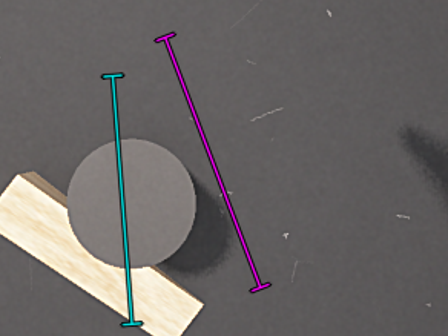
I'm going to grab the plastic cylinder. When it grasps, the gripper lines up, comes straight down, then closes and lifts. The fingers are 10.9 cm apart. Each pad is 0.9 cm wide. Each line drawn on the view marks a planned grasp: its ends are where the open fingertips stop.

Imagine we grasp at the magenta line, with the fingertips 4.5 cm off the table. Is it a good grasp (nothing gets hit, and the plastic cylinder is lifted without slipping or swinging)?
No.
